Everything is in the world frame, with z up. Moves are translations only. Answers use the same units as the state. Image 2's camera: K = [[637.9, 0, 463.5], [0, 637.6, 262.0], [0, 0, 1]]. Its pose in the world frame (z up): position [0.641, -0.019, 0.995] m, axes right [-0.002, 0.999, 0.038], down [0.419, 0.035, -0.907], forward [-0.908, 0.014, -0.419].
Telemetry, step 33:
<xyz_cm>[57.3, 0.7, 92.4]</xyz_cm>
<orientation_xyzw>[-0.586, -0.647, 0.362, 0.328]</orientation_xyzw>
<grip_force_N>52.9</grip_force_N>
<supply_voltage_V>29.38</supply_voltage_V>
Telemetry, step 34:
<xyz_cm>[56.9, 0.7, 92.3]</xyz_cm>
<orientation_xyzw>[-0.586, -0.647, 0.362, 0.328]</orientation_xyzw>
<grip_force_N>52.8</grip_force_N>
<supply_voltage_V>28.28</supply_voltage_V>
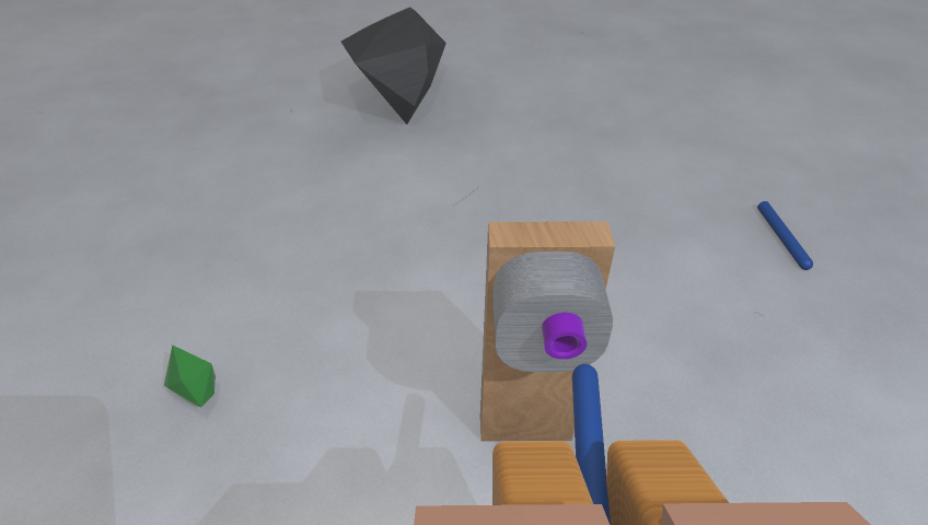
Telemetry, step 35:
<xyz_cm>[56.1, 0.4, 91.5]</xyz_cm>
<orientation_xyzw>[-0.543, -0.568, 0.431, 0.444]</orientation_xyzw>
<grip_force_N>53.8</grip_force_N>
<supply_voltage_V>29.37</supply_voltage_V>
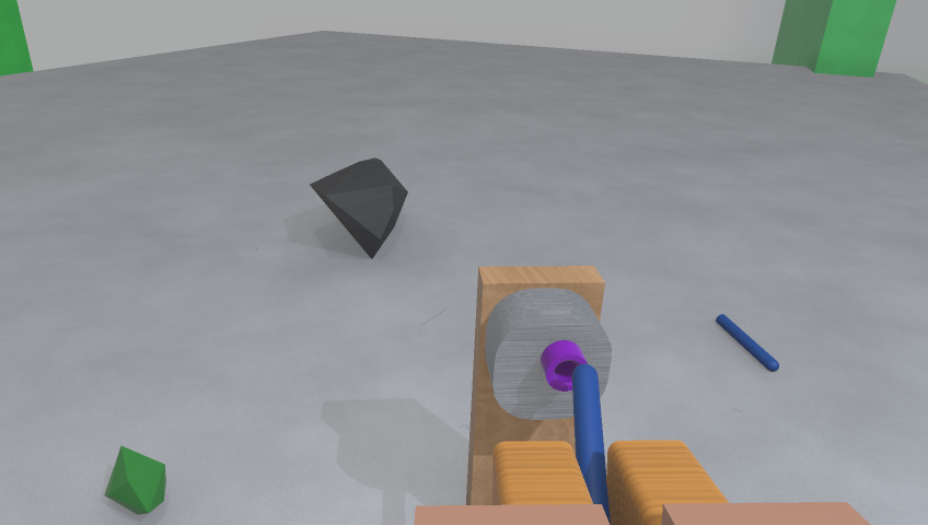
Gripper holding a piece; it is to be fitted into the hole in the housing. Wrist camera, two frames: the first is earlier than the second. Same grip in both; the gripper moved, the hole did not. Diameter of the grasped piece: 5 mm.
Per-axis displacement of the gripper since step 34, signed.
[-0.8, -0.3, -0.8]
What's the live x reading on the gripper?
56.1 cm
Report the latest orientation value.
[-0.543, -0.568, 0.431, 0.444]
